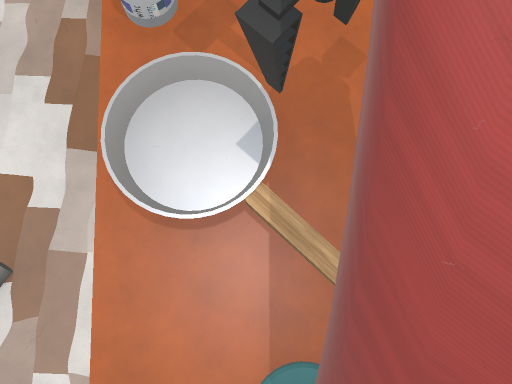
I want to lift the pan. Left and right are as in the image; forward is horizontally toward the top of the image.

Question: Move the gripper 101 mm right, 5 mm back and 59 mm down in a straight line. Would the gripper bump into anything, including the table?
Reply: No
